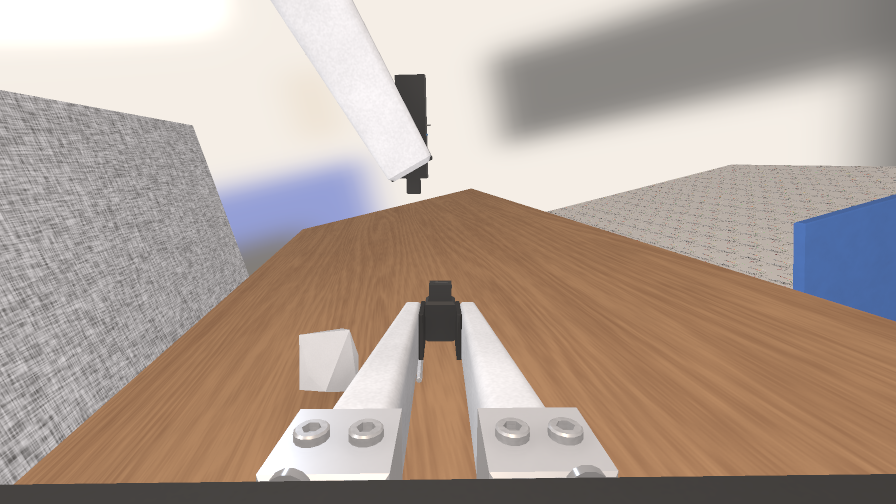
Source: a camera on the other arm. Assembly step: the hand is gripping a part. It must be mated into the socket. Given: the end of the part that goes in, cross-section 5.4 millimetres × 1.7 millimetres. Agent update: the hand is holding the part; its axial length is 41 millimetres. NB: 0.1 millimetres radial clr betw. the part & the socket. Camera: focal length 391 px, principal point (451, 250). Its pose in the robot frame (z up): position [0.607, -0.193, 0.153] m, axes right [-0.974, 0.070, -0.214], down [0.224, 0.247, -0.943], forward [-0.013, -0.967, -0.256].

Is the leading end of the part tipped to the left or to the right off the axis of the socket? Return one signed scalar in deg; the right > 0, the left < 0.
+1
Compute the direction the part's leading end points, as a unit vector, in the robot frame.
[0.21, 0.00, -0.98]
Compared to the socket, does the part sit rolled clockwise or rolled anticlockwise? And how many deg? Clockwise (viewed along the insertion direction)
Can't tell exactly from this view: somewhere between 33° clockwise and 1° clockwise. I'd look again from closer, or from another side.
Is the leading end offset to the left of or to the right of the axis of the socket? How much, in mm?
Left, 10 mm
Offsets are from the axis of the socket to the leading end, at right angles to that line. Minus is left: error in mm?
-10 mm
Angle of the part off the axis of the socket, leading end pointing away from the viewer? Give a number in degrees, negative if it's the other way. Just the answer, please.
0
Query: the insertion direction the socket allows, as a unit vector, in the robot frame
[0.23, 0.00, -0.97]
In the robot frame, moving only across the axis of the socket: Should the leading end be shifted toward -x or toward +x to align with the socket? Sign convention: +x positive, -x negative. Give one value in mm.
-10
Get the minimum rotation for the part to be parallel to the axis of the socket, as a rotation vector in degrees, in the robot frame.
[0, -1, 0]
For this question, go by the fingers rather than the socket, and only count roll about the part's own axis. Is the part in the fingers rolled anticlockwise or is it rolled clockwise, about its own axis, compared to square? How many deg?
Unclear from this view: somewhere between 28° clockwise and 4° anticlockwise. I'd look again from closer, or from another side.
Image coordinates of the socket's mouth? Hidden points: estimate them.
(440, 282)
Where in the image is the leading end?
(413, 193)
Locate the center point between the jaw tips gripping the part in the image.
(412, 170)
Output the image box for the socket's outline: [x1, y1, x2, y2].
[433, 281, 447, 283]
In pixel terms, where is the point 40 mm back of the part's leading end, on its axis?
(410, 77)
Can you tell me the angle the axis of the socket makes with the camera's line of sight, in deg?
71°
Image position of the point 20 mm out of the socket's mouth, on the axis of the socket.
(440, 233)
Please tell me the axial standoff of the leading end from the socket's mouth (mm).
35 mm
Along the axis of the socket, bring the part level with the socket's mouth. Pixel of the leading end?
(415, 283)
